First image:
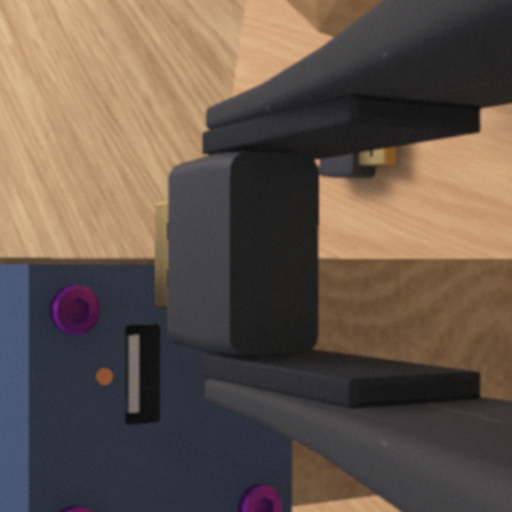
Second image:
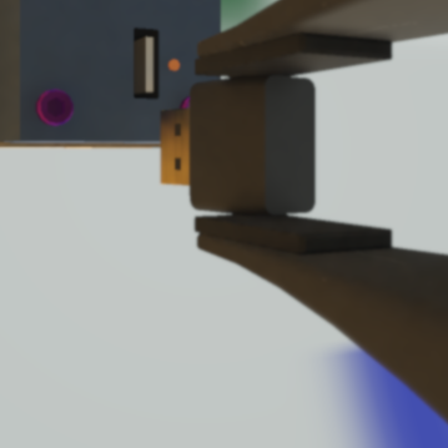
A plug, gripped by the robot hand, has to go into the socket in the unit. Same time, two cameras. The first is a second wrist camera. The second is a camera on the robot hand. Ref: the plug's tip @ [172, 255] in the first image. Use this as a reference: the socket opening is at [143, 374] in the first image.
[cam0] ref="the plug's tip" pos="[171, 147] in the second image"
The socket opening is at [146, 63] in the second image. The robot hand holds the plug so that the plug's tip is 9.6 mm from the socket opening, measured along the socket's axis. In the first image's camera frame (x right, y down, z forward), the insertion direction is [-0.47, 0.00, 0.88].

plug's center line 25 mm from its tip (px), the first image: [255, 253]
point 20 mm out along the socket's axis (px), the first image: [219, 391]
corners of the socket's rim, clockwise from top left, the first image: [125, 325], [160, 323], [160, 422], [125, 425]
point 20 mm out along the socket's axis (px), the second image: [195, 49]
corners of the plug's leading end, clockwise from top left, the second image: [159, 110], [182, 111], [182, 183], [159, 184]
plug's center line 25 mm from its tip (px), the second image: [268, 145]
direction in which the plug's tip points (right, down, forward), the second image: [-0.56, 0.01, 0.83]
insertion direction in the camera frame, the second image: [-0.44, 0.00, 0.90]
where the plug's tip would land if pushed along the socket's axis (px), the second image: [149, 147]
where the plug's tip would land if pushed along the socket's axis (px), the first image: [139, 255]

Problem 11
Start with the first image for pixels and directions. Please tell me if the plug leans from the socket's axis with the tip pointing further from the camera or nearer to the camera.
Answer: further

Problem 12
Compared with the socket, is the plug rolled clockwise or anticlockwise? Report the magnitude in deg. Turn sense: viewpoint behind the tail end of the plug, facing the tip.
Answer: clockwise, 0.2 degrees

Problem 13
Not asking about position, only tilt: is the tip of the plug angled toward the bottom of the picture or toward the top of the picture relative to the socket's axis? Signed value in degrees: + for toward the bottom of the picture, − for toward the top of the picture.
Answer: -1.1

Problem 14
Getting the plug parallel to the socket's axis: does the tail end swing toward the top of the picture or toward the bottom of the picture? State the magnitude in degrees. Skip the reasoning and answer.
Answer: up, 1.1 degrees

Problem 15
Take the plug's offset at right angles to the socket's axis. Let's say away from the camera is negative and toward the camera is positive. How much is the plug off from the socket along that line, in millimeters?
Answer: +2.3 mm

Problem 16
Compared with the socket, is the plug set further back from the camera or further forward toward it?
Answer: Further forward
